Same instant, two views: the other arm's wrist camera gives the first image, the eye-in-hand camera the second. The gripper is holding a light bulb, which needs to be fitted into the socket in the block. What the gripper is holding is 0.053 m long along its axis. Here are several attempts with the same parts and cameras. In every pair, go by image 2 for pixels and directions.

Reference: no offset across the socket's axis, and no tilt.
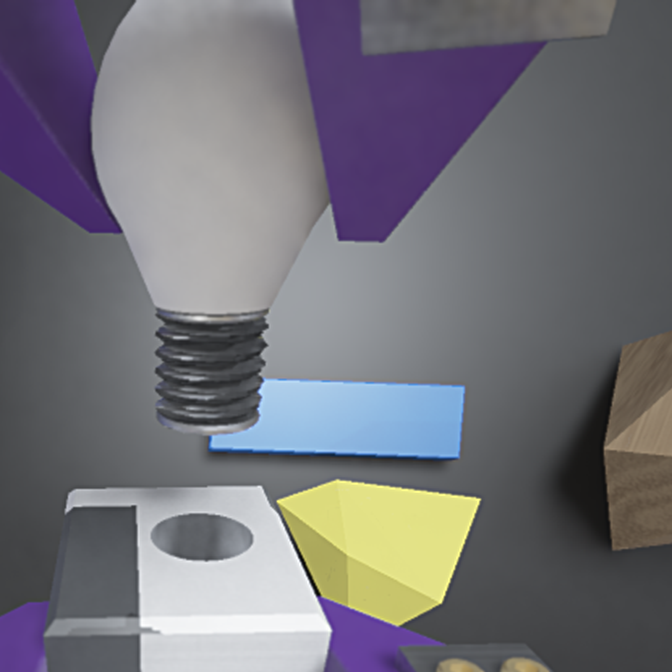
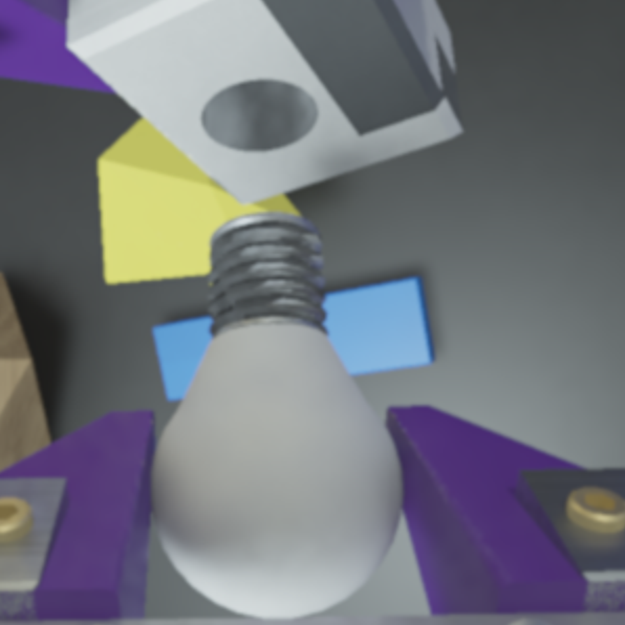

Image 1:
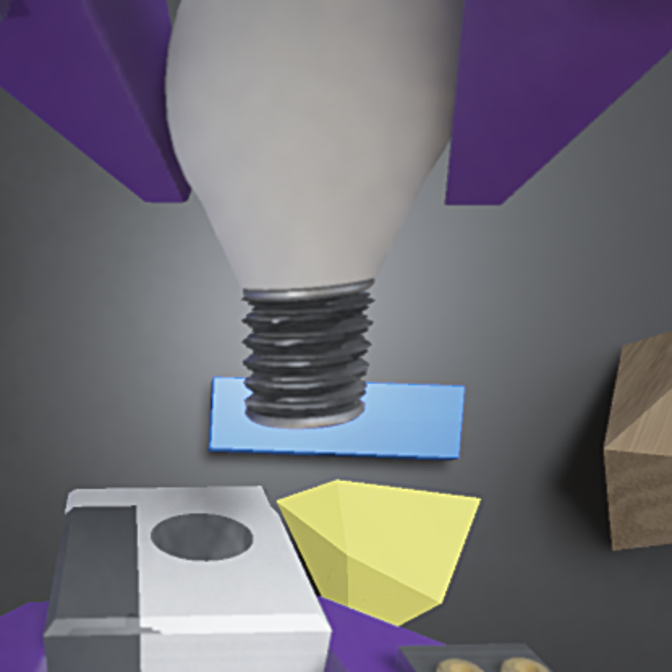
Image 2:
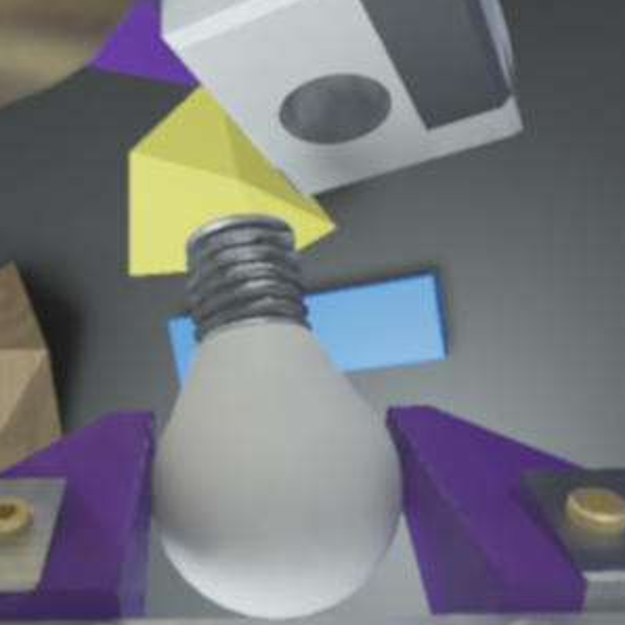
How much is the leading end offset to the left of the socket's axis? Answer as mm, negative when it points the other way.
15.6
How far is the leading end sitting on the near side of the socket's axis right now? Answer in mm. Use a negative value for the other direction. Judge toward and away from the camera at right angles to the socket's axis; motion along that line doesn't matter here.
6.3
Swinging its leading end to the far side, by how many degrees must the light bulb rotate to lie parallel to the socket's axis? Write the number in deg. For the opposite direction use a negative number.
0.9
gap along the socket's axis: 25.2 mm

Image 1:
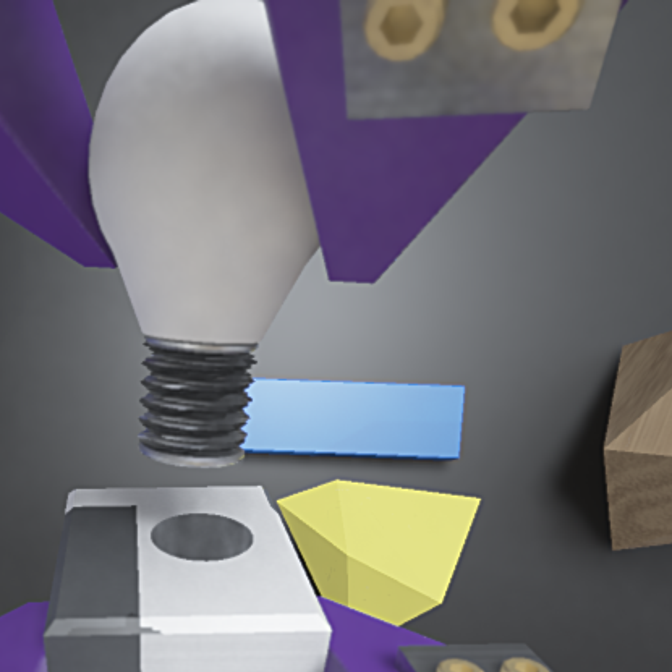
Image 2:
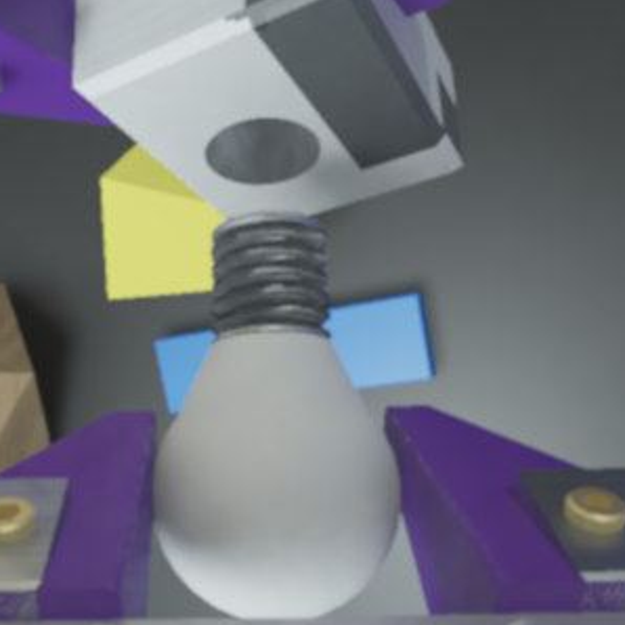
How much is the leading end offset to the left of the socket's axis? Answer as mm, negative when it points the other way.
-0.3
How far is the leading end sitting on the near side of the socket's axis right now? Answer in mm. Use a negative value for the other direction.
6.2
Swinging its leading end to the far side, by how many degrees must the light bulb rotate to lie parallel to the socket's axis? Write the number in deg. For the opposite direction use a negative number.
7.0
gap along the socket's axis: 17.3 mm
